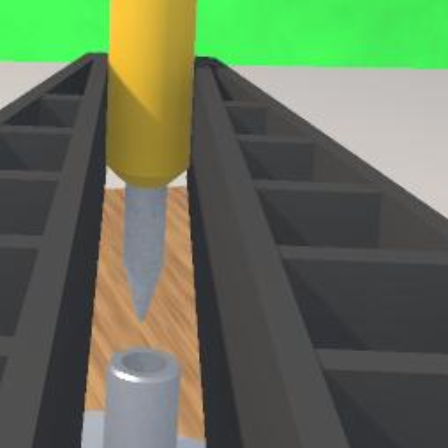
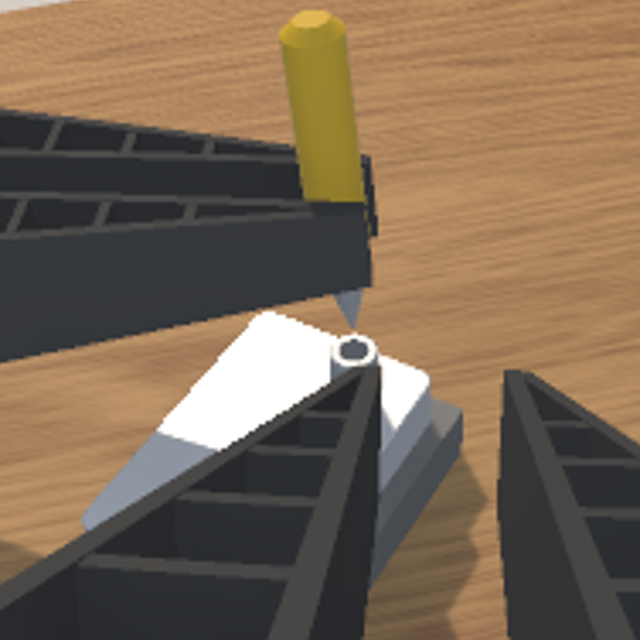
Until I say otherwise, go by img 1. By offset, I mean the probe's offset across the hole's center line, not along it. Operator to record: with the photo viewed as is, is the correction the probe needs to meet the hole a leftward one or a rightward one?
Rightward
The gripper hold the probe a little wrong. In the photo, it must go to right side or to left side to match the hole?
Right side
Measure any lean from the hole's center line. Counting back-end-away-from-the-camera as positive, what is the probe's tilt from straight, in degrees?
-4 degrees
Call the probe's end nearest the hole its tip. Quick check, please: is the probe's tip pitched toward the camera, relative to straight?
No
